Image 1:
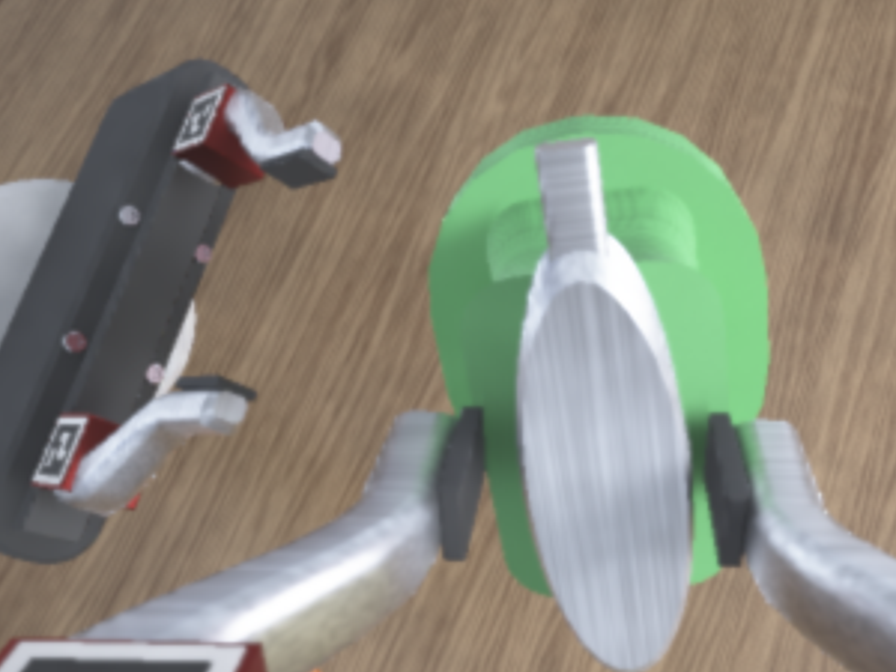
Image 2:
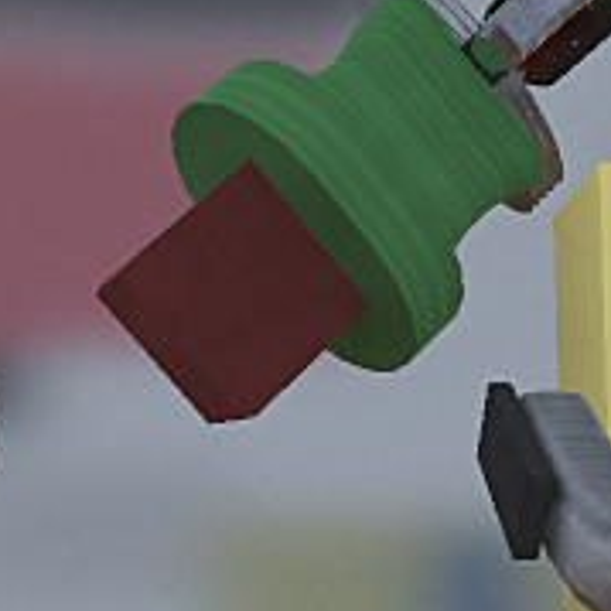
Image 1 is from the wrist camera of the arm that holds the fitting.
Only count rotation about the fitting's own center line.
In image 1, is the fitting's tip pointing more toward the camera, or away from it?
Away
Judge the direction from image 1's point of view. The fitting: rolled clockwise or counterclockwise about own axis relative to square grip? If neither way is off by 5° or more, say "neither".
Counterclockwise
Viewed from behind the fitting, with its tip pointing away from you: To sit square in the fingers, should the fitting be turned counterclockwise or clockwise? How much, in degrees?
7.9° clockwise
